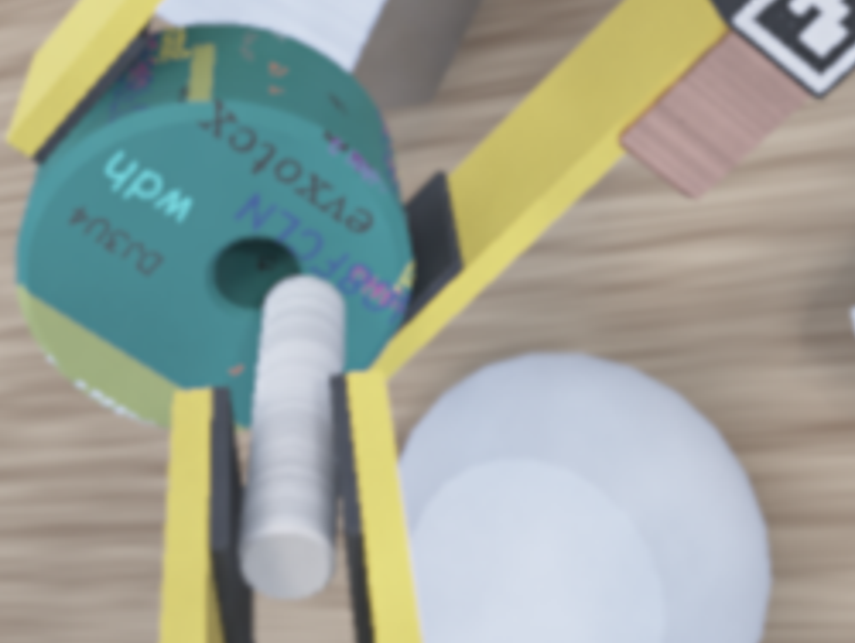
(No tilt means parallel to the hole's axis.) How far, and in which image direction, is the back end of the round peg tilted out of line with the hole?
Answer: 4° to the left

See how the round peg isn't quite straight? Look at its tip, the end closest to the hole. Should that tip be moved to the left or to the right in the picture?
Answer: Left

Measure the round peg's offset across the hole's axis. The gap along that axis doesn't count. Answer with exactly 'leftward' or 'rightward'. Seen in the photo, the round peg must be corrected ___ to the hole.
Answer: leftward
